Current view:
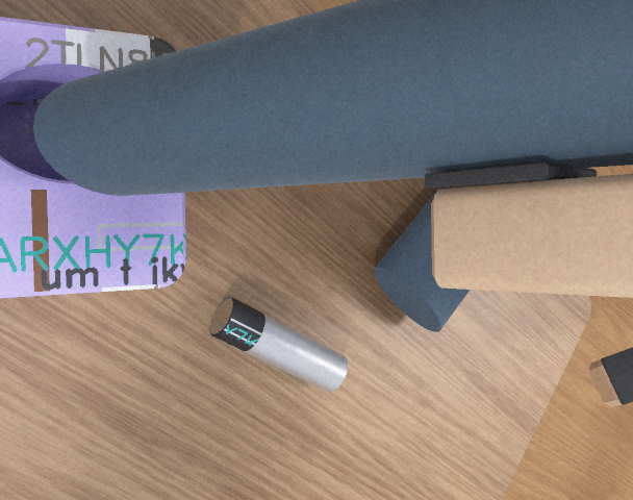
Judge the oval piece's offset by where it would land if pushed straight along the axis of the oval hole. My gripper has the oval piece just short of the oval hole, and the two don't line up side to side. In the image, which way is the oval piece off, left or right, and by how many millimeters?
Right, 6.2 mm
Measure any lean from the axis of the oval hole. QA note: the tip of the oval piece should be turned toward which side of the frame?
Right
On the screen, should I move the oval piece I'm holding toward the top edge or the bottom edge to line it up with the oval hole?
top
